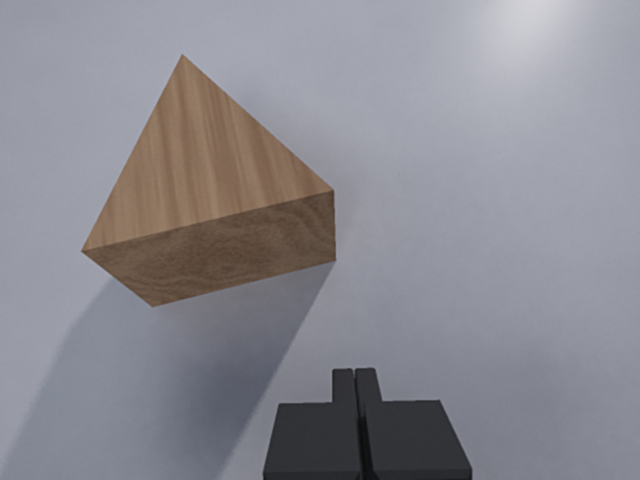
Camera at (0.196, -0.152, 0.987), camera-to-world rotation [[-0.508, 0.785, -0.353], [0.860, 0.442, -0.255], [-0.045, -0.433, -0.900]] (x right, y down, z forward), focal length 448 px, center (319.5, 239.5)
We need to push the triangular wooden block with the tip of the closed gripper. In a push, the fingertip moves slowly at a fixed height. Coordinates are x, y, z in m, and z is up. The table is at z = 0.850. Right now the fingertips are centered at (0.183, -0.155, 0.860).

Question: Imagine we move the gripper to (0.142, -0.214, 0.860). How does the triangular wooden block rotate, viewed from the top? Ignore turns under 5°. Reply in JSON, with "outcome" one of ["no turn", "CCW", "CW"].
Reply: {"outcome": "CCW"}

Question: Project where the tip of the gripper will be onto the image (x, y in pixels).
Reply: (259, 197)

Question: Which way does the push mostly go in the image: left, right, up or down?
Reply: up

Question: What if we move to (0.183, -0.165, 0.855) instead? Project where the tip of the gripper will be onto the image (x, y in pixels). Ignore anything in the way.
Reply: (324, 389)

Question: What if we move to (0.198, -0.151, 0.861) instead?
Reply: (343, 466)

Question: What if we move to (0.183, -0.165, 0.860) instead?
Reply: (324, 387)

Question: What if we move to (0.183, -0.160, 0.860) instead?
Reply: (339, 397)

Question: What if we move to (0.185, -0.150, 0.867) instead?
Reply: (372, 419)
